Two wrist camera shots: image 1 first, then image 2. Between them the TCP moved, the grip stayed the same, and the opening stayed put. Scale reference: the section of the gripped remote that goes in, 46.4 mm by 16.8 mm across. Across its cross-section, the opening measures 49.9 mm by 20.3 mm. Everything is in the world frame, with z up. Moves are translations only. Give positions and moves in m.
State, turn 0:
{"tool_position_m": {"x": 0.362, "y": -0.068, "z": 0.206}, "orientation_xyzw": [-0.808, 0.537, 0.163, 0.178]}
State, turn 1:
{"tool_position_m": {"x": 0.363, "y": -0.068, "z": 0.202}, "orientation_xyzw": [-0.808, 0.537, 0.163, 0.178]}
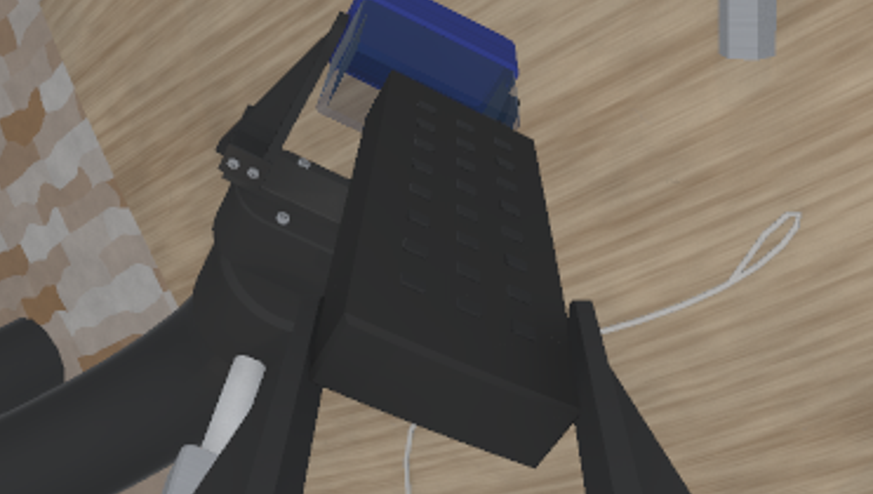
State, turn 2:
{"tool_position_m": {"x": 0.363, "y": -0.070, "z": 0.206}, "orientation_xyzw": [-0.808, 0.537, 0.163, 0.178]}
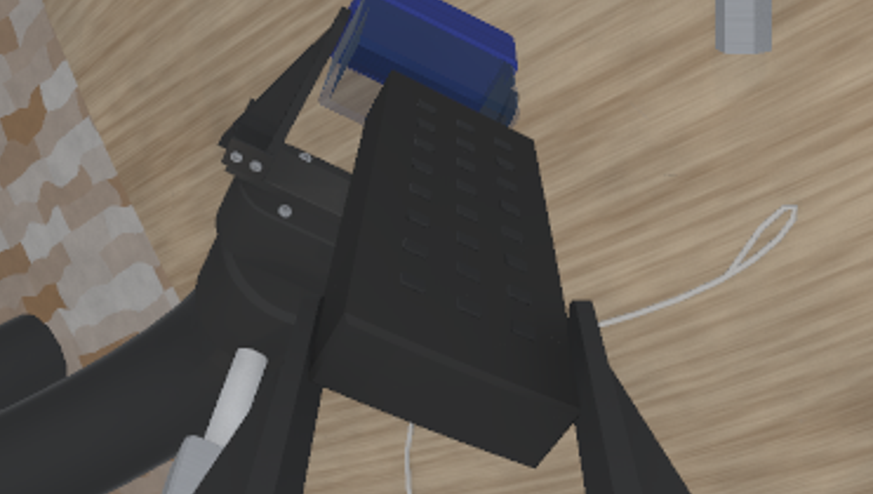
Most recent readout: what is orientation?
[-0.808, 0.537, 0.163, 0.178]
